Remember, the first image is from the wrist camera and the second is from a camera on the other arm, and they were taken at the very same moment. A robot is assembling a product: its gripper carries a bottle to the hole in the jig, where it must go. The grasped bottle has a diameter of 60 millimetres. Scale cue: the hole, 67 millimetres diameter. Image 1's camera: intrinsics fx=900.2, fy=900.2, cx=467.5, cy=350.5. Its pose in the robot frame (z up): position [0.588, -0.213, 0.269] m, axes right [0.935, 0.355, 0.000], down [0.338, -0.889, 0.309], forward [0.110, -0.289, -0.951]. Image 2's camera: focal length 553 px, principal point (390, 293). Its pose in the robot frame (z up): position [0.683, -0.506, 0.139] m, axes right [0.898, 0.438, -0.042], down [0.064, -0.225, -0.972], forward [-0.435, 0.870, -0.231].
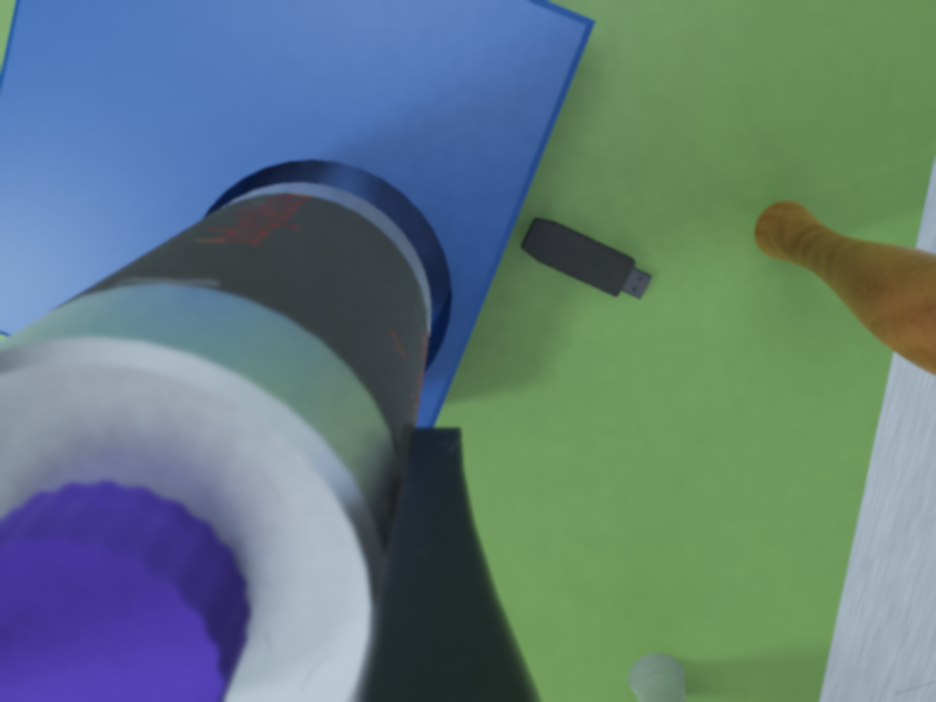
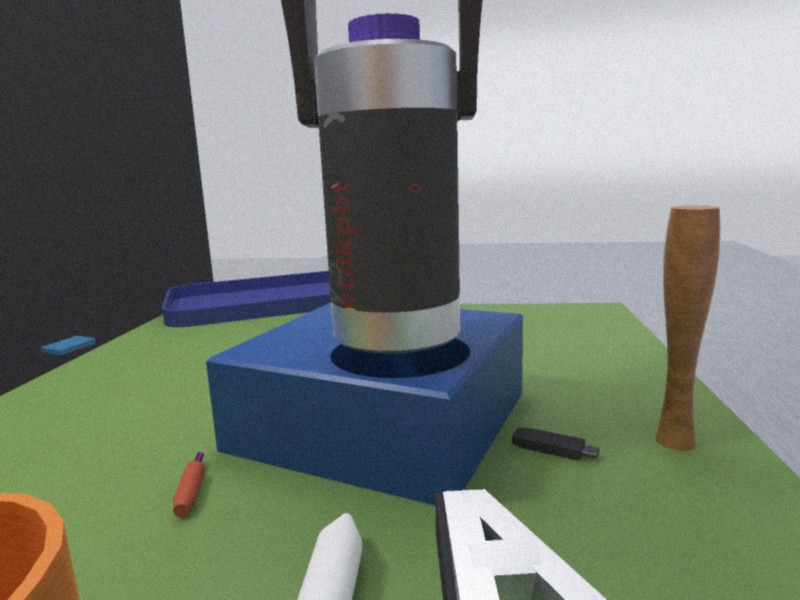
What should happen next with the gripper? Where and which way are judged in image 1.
It's lined up and straight, so slide it straight in.
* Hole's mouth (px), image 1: (318, 295)
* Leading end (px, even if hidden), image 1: (307, 307)
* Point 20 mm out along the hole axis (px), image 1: (304, 317)
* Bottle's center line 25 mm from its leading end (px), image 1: (287, 337)
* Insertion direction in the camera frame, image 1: [0.00, -0.31, 0.95]
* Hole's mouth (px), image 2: (400, 351)
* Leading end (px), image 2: (396, 333)
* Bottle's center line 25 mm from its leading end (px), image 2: (394, 282)
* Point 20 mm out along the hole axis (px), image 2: (398, 311)
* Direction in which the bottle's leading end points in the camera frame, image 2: [0.04, 0.97, 0.23]
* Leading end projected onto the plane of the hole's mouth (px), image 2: (397, 352)
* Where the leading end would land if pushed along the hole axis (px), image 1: (313, 297)
